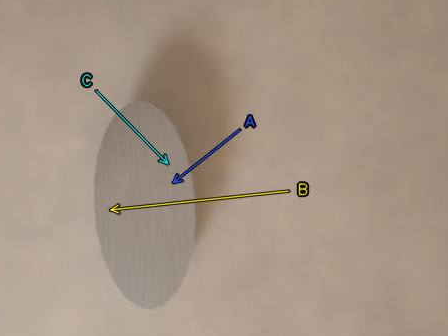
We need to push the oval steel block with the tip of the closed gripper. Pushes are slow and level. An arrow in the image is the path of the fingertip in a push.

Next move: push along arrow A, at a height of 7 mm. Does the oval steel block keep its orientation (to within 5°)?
Yes.
